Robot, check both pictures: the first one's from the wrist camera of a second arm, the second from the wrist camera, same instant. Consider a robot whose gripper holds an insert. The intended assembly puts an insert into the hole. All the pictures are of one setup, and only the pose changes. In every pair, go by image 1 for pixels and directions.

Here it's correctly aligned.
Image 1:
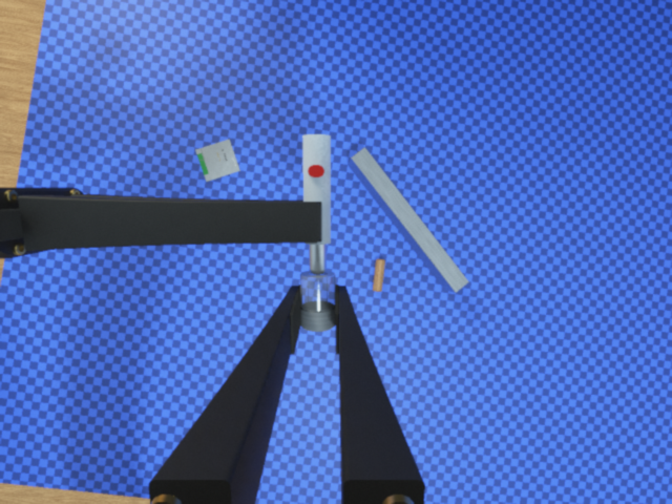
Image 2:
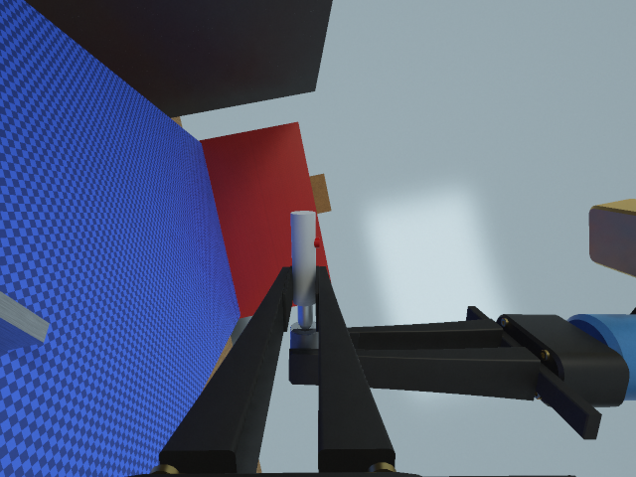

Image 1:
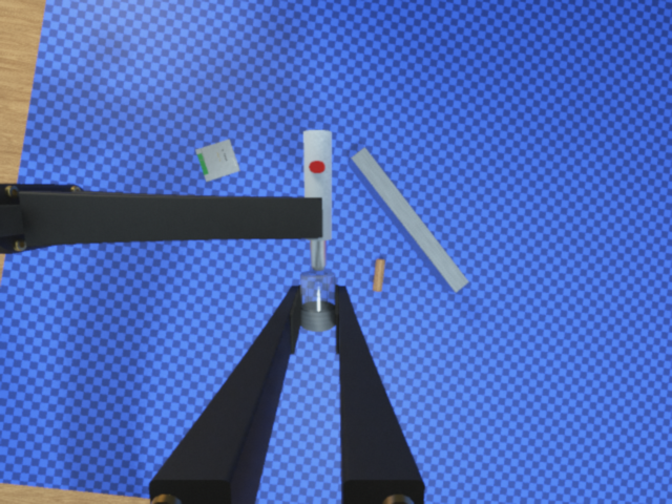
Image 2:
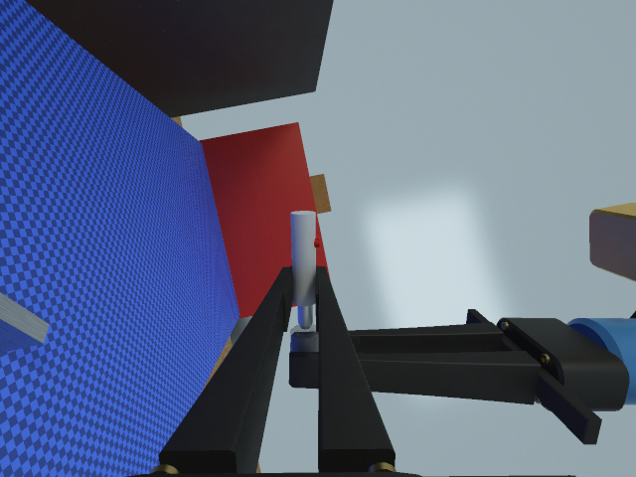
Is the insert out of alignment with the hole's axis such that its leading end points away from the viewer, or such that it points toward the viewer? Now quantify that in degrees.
0°
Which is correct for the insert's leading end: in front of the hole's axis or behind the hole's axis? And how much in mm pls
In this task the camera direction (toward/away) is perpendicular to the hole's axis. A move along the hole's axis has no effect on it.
0.1 mm behind
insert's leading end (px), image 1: [318, 269]
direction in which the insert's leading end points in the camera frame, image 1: [0.00, 0.99, 0.17]

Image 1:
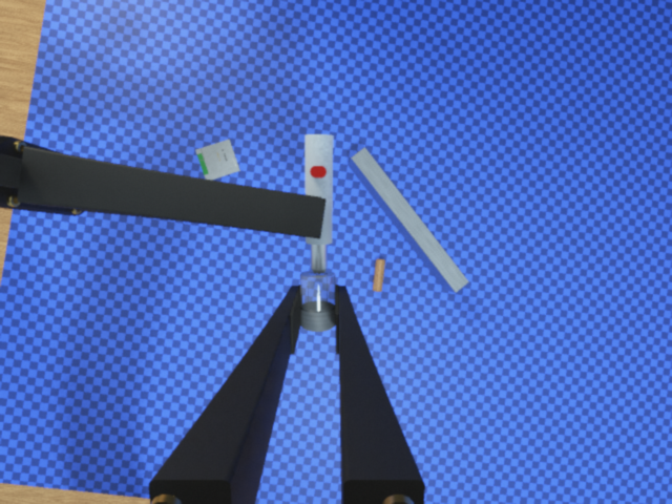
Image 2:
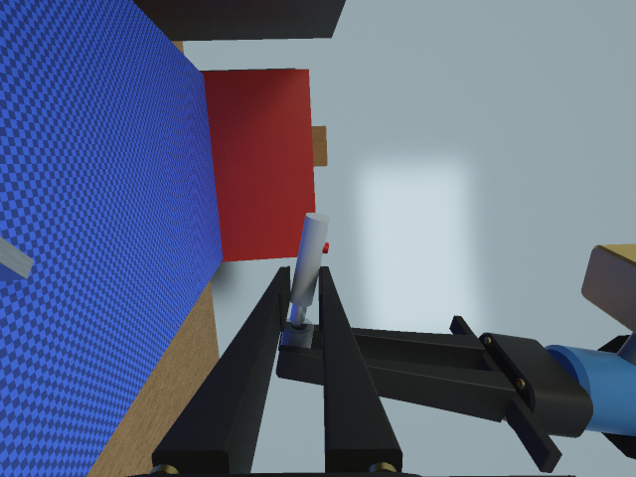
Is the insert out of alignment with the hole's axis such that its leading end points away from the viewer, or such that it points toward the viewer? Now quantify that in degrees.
3° away
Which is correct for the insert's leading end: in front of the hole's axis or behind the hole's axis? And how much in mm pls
1.4 mm behind
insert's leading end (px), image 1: [318, 272]
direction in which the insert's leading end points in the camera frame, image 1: [-0.01, 0.98, 0.22]

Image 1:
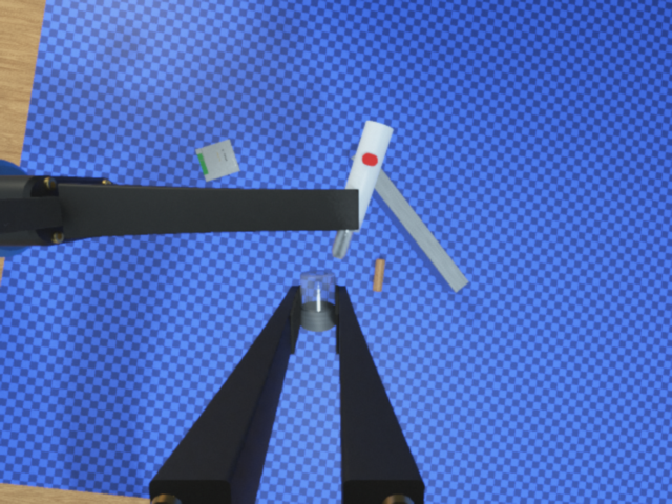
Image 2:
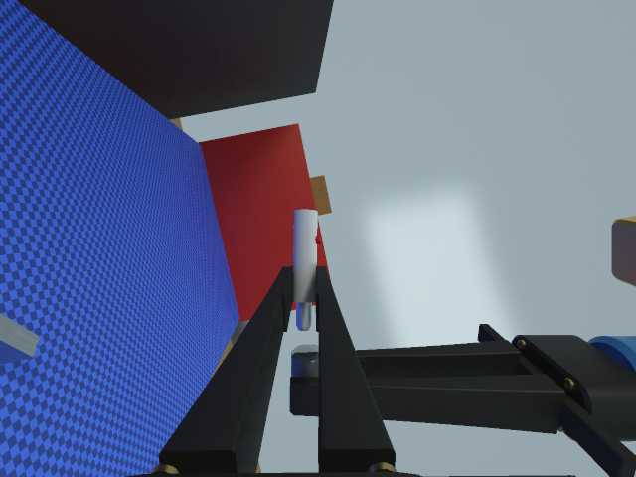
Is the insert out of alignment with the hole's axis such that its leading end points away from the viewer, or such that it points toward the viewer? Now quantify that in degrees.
3° away
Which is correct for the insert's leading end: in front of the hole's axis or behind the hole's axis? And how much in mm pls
1.5 mm behind
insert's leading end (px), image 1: [337, 257]
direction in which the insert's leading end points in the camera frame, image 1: [-0.30, 0.93, 0.20]

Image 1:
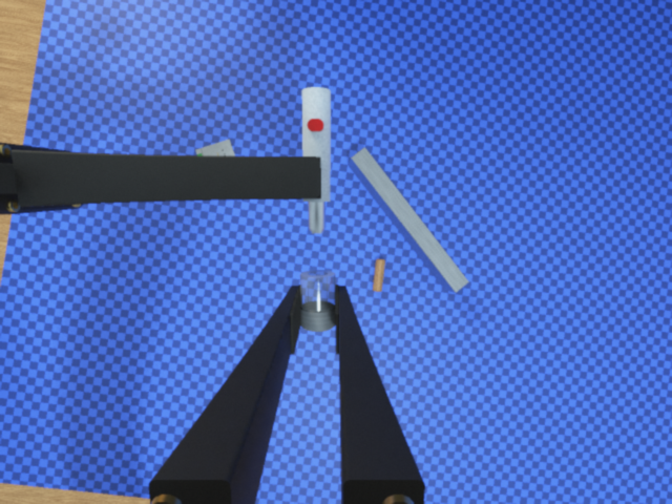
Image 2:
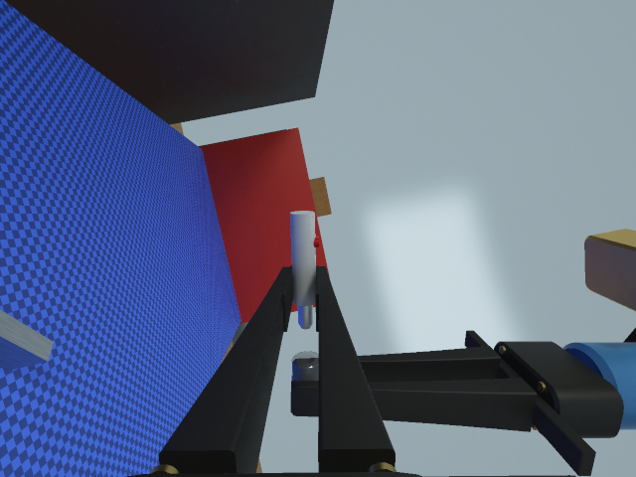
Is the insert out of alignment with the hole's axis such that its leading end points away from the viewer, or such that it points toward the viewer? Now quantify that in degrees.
0°
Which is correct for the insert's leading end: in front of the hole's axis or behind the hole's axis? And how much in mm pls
0.1 mm behind
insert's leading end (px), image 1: [316, 233]
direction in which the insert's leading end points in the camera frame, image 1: [0.00, 0.99, 0.16]

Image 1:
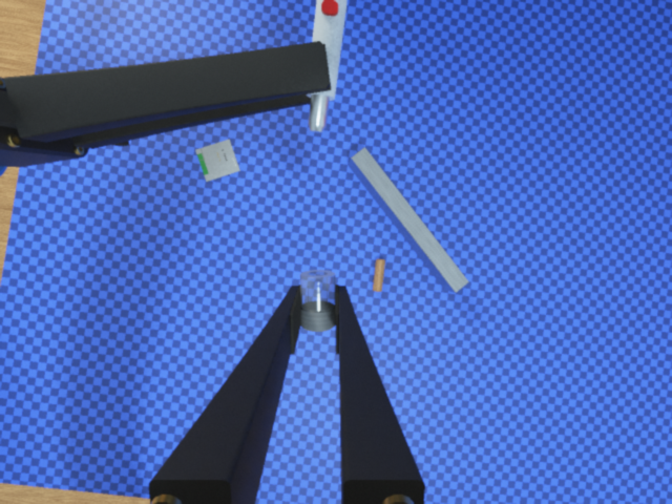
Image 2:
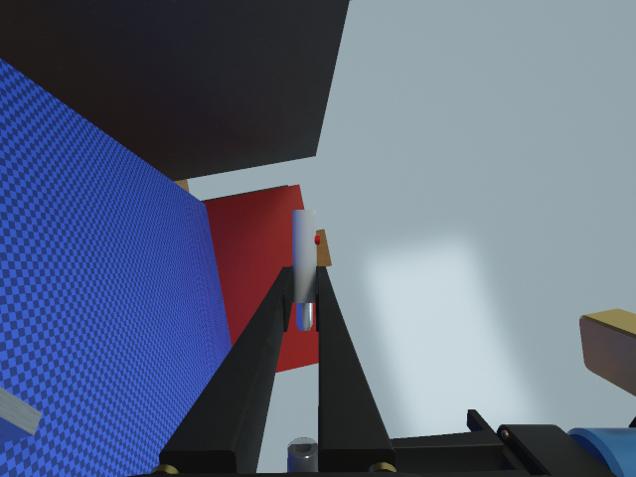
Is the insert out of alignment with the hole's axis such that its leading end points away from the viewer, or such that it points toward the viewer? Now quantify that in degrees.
1° away
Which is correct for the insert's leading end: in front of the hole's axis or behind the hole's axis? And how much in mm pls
1.7 mm in front
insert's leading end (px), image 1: [316, 131]
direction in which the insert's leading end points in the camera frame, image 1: [-0.13, 0.97, 0.18]
